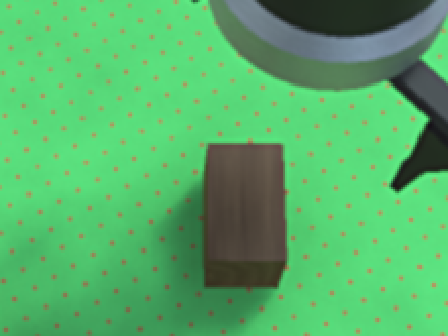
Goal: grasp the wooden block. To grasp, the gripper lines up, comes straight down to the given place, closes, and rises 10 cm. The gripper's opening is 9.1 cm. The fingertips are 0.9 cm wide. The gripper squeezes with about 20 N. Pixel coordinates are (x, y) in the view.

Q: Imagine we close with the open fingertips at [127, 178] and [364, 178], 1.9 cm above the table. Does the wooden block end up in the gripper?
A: Yes.
